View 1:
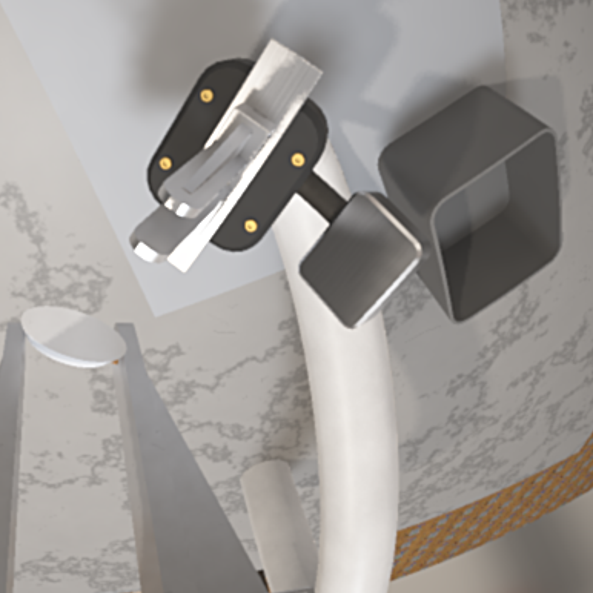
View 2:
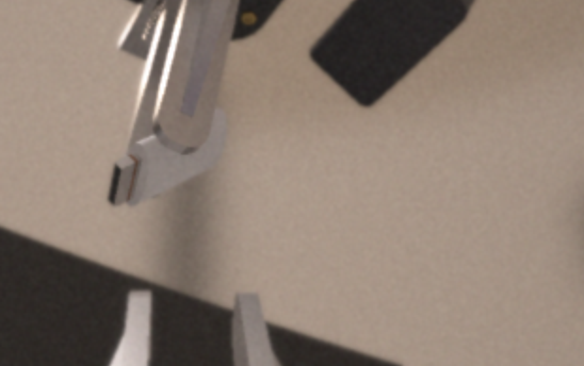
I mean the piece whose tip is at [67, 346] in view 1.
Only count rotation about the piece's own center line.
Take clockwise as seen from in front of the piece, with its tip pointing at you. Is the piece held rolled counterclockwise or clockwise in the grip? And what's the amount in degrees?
18.7 degrees counterclockwise

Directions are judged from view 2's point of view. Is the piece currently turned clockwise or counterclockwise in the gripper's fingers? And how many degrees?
18.7 degrees counterclockwise

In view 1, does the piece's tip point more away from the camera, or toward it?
Away

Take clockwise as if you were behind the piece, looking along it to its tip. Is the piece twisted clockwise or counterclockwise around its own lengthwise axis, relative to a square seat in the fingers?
Clockwise
